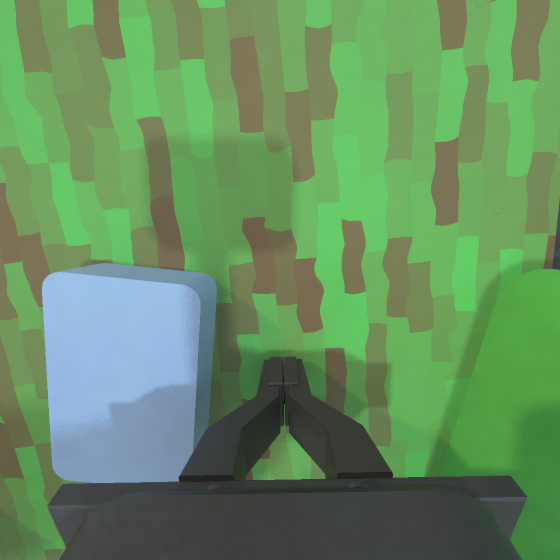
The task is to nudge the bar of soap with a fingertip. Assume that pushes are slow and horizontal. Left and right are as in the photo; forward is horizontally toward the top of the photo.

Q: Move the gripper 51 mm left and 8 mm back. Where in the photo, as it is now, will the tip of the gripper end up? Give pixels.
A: (175, 392)

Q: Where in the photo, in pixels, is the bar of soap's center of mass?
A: (139, 372)

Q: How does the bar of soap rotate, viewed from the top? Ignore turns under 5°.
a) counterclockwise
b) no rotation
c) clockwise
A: c
